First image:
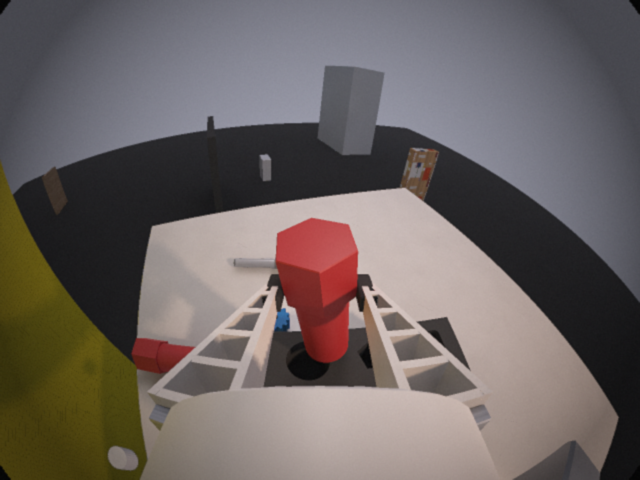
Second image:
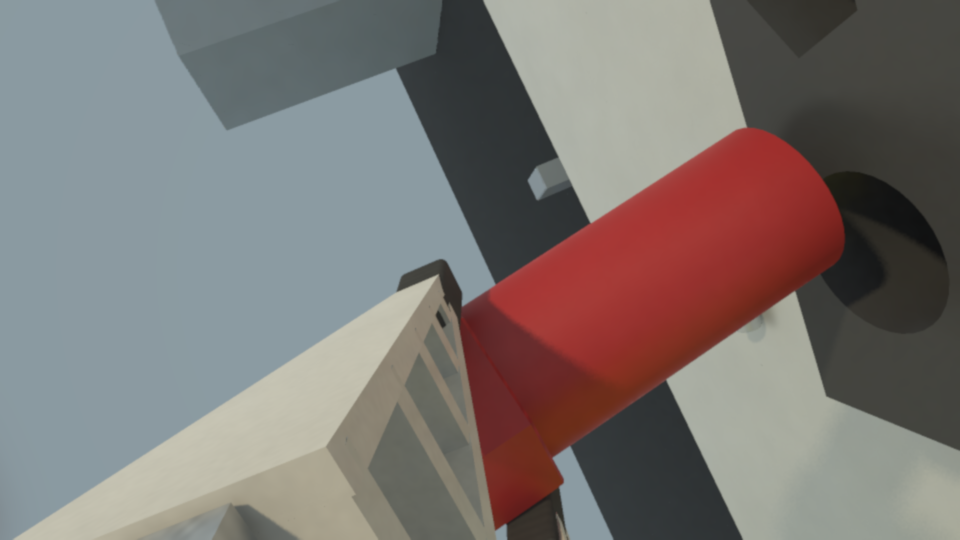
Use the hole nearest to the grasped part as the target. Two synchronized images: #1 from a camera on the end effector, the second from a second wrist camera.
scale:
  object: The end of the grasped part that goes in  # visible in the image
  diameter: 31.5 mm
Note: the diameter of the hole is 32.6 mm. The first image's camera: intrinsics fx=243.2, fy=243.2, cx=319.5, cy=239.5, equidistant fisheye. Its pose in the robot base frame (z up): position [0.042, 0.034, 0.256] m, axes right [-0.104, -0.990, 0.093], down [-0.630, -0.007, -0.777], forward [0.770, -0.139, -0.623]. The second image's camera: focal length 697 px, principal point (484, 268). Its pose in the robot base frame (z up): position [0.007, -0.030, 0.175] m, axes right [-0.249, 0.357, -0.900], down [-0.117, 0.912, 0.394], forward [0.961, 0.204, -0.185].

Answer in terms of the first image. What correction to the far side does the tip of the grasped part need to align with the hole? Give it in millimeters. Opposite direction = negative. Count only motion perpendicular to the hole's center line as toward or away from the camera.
-13

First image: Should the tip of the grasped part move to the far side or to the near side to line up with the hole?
near side

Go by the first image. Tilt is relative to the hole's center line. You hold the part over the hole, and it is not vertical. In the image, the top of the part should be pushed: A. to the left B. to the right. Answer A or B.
B

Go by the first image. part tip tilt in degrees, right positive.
10
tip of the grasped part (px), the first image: (326, 343)
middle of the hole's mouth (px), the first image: (308, 360)
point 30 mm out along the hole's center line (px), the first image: (310, 342)
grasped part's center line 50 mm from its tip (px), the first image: (321, 303)
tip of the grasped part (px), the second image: (777, 199)
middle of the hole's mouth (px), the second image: (869, 253)
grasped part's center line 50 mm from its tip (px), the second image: (564, 342)
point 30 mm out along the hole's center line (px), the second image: (734, 319)
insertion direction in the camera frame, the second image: [0.90, -0.39, 0.19]
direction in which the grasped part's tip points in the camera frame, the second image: [0.84, -0.54, 0.12]
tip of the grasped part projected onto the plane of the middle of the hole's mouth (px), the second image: (813, 183)
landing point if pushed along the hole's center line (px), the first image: (325, 348)

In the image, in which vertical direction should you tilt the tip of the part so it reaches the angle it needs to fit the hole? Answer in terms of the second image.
Down

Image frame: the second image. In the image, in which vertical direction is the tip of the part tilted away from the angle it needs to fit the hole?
Up
